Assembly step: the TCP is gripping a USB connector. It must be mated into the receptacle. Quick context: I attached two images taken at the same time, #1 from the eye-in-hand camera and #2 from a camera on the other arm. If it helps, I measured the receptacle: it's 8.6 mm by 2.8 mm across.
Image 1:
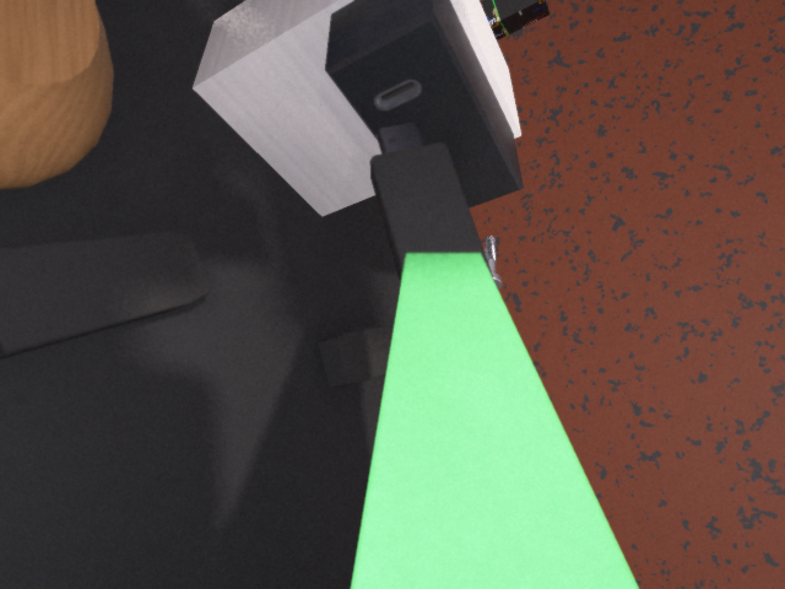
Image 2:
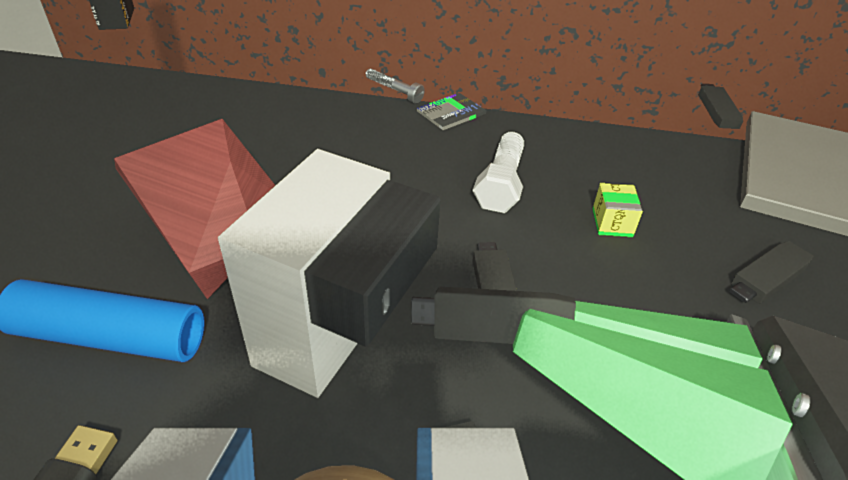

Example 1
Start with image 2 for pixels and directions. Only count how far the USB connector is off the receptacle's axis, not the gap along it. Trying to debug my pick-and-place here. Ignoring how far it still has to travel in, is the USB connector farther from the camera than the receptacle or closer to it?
Farther
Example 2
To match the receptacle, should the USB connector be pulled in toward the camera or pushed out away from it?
Pulled in
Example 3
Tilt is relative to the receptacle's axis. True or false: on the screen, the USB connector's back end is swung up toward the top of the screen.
True
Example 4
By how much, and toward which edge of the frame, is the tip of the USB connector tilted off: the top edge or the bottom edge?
18° toward the bottom edge
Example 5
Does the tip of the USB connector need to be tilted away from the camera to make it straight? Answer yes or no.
yes
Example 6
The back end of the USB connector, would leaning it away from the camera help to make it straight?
No
